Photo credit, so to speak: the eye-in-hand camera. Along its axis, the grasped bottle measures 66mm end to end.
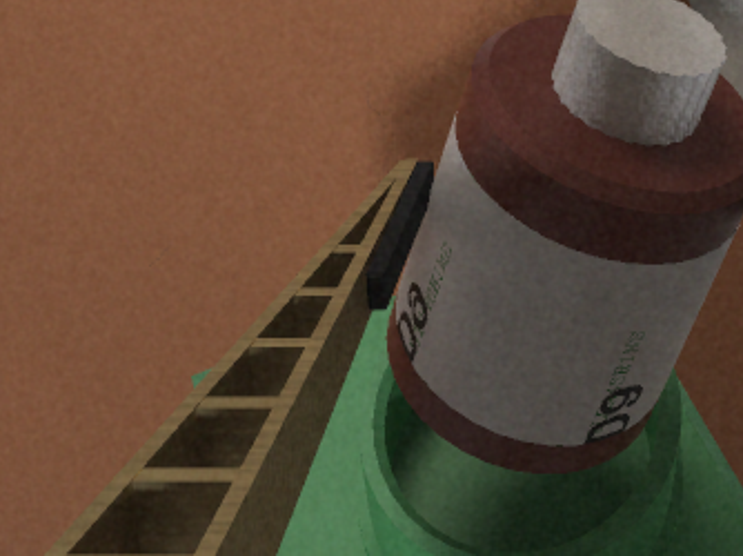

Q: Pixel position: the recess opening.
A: (523, 405)
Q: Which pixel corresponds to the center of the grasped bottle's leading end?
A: (521, 359)
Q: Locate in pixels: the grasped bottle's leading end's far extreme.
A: (516, 267)
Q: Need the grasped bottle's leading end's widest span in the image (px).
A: 253
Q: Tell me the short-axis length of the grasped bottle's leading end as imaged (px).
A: 193
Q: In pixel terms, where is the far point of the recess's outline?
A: (523, 287)
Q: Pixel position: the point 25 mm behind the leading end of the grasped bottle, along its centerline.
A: (566, 244)
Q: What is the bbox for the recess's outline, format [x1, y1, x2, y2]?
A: [384, 287, 657, 547]
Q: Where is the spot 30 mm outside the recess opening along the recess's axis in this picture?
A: (523, 303)
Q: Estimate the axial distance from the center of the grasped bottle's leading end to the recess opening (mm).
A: 18
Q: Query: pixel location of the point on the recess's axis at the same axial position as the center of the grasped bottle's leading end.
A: (523, 345)
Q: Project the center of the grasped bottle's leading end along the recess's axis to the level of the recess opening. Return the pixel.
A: (521, 419)
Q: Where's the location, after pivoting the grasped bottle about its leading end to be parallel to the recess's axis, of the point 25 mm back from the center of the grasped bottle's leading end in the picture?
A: (522, 266)
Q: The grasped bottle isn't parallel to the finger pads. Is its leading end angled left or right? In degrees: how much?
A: 19° left
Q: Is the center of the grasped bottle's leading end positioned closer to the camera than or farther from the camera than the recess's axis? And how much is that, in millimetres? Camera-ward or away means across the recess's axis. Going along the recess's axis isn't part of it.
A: 3 mm closer
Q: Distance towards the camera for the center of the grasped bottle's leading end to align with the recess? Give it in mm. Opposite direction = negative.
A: -3
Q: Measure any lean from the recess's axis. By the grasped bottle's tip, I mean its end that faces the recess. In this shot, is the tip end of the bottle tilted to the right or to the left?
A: It's tilted to the left.
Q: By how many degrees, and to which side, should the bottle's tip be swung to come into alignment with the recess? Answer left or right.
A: 16 degrees, right
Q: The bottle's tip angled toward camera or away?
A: toward
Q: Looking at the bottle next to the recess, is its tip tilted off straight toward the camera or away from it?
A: Its tip is tilted off toward the camera.
